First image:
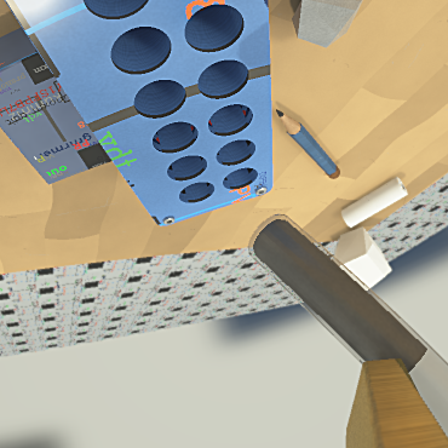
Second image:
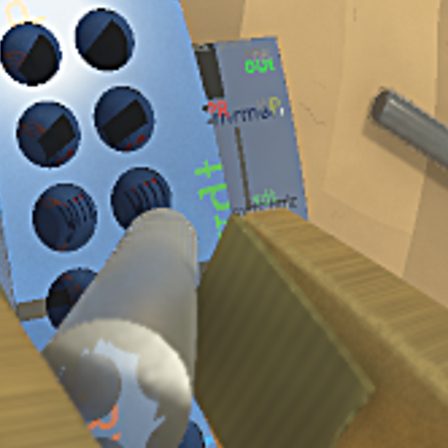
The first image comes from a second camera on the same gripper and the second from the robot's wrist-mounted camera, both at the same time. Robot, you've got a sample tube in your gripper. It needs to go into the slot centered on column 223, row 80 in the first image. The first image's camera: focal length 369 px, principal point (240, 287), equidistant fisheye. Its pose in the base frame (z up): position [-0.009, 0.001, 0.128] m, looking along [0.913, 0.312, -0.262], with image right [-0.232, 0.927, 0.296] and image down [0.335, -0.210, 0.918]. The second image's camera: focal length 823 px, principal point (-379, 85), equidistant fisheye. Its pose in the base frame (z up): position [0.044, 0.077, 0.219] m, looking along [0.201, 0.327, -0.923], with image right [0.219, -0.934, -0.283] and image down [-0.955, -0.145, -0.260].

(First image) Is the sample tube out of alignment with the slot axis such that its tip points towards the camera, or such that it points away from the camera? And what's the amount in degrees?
4° away
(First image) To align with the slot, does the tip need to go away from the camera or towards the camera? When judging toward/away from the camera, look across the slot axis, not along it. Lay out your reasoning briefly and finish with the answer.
The first image: tip at (266, 233), slot at (223, 80)
The second image: tip at (160, 247), slot at (78, 302)
Let g be the gap along the axis, d the offset away from the first image's camera, and s the offset to the right in the first image
s ≈ -4.2 mm
In the first image it looks 33.6 mm out along the axis: 0.69 g + 0.72 d + 0.02 s = 33.6
In the second image it looks -7.5 mm across the axis (down is positive): -0.95 d + 0.31 s = -7.5
Solving: g = 42.0 mm, d = 6.5 mm
Answer: Towards
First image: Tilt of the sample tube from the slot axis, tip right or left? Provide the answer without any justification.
Left
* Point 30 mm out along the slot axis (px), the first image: (261, 168)
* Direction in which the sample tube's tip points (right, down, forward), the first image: [-0.65, -0.66, 0.36]
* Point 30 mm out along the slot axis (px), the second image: (124, 301)
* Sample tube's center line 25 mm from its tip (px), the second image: (151, 277)
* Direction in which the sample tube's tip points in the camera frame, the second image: [0.64, 0.04, 0.77]
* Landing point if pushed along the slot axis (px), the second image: (88, 263)
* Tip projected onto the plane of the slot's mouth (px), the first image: (215, 101)
